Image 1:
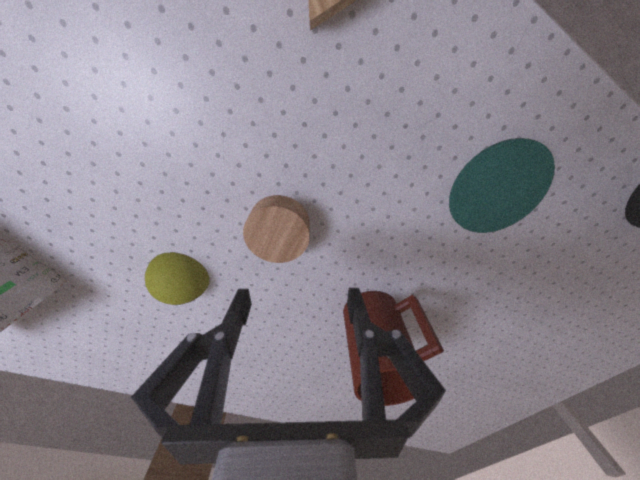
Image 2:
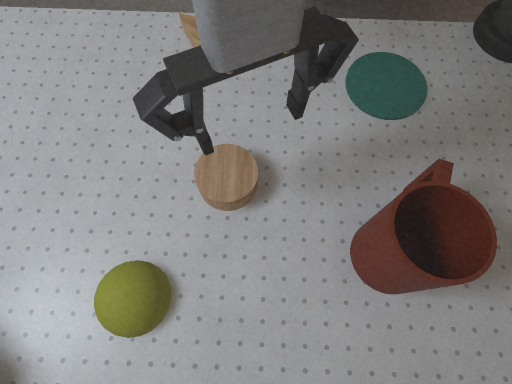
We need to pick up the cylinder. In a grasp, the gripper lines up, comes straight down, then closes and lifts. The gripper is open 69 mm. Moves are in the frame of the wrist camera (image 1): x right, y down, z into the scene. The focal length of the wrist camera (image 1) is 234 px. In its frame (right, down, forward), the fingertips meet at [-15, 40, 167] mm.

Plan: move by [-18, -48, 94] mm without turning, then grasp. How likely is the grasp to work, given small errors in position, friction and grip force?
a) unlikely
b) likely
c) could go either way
a
